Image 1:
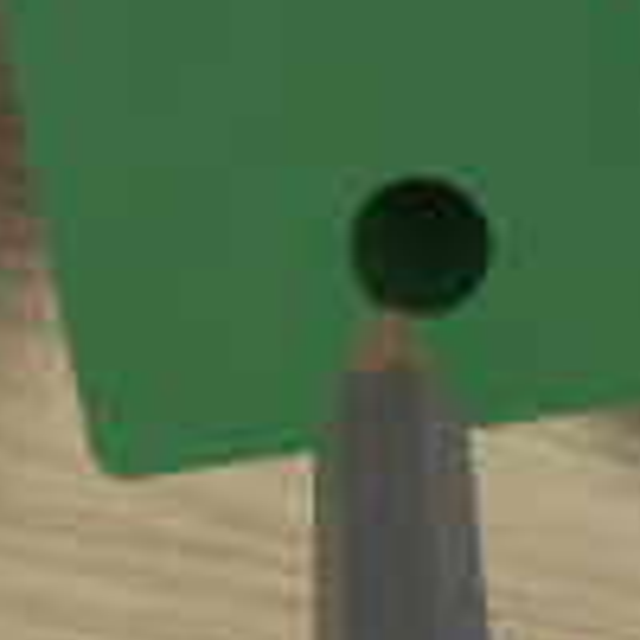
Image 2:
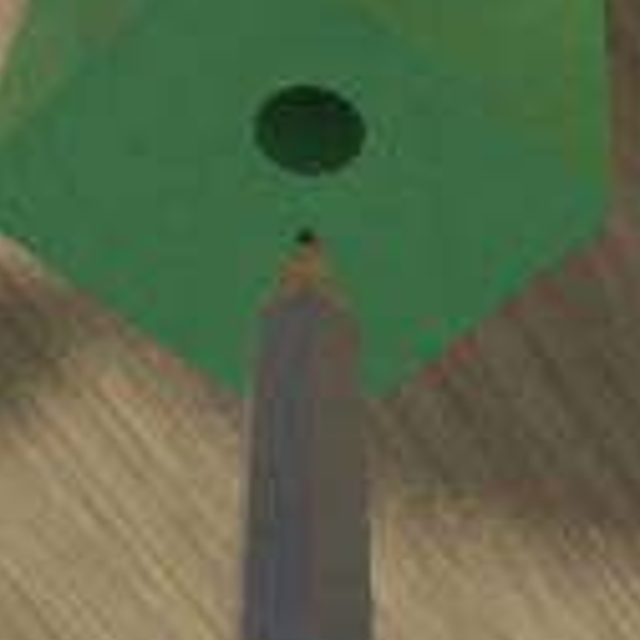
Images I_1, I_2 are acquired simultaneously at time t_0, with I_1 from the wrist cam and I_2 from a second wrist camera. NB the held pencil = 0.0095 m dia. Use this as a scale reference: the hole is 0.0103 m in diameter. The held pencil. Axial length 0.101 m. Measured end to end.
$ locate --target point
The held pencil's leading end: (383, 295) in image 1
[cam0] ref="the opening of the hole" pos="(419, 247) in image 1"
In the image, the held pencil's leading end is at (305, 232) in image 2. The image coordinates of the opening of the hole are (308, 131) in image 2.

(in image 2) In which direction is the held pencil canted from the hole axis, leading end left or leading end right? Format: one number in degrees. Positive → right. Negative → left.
-3
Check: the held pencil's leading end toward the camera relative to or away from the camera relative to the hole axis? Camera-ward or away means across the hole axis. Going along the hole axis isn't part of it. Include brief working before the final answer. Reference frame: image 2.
Image 2: leading end at (305, 232), hole at (308, 131)
Image 1: leading end at (383, 295), hole at (419, 247)
Let g be the gap along the axis, d the offset away from image 2's camera, and s the offset to the right in image 2
s ≈ 1.1 mm
In image 2 it looks 8.9 mm out along the axis: 0.6 g + 0.8 d = 8.9
In image 1 it looks -1.1 mm across the axis (right is positive): -0.9 d - 0.43 s = -1.1
Solving: g = 13.9 mm, d = 0.7 mm
=> away
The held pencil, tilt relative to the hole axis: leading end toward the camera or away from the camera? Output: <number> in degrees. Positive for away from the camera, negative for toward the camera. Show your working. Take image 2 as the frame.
If it were straight, the held pencil would be seen about 39° from end-on
It's seen about 27° from end-on
Its rear end leans 39 - 27 = 12° toward the camera, so its leading end points away from the camera
=> 12
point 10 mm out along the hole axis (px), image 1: (407, 279)
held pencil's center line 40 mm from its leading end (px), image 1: (399, 609)
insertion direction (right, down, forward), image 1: [0.04, -0.33, 0.94]
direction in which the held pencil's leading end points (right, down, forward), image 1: [-0.07, -0.51, 0.85]
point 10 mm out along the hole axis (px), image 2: (298, 197)
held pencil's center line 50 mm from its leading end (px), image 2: (301, 564)
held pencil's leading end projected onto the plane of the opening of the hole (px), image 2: (319, 139)
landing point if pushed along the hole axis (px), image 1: (402, 250)
